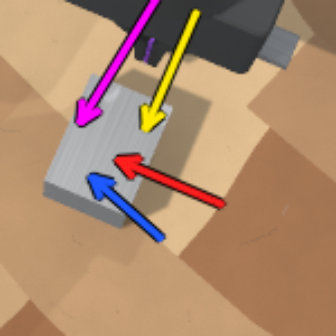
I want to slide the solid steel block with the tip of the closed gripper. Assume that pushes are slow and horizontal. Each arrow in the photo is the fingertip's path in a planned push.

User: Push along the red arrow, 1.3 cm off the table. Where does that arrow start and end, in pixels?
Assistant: From [220, 204] to [118, 160]

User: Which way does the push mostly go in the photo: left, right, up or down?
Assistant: left

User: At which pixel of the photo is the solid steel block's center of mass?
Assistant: [106, 152]

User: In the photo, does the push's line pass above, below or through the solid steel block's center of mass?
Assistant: Through it

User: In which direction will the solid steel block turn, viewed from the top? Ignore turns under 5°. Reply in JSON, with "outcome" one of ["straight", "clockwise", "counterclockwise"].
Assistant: {"outcome": "straight"}
